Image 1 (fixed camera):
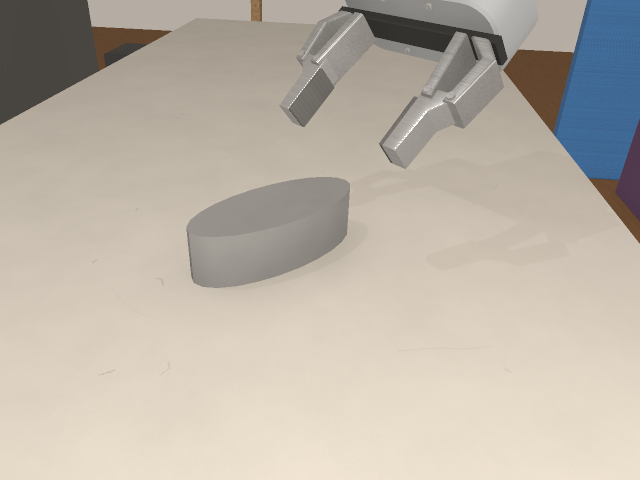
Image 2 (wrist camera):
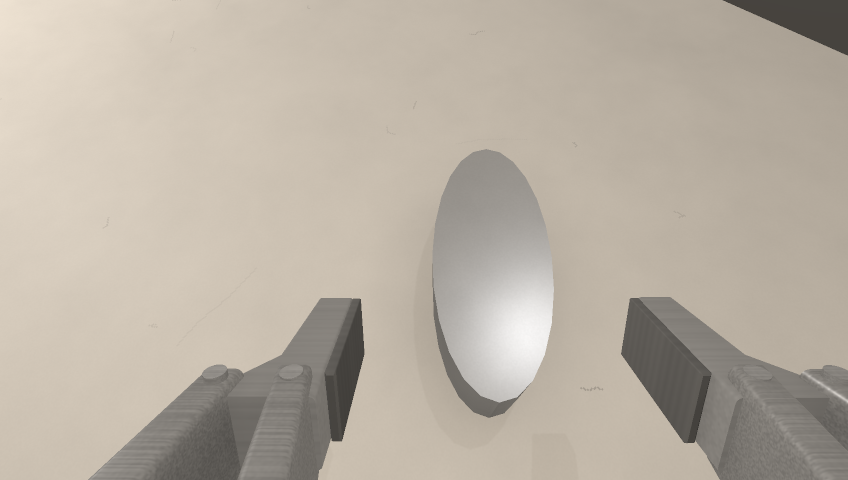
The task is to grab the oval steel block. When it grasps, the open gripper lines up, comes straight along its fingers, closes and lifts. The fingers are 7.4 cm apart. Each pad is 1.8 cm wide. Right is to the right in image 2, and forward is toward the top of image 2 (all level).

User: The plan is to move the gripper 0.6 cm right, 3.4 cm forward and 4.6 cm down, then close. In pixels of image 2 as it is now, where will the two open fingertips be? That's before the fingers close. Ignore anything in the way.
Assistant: [399, 285] and [578, 284]

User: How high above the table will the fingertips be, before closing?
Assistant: 2.1 cm

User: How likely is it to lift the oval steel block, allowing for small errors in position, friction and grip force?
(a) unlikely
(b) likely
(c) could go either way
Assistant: b

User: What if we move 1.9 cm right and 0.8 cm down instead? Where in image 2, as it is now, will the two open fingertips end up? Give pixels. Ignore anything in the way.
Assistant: [430, 335] and [679, 335]

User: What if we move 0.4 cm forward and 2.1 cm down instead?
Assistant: [373, 335] and [597, 335]

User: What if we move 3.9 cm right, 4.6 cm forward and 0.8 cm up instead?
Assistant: [488, 179] and [721, 177]

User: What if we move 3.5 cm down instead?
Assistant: [377, 360] and [586, 360]

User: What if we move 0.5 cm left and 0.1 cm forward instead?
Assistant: [345, 322] and [605, 322]

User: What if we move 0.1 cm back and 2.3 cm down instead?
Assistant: [372, 354] and [599, 354]

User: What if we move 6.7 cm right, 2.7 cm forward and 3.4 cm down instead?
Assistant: [556, 286] and [753, 286]
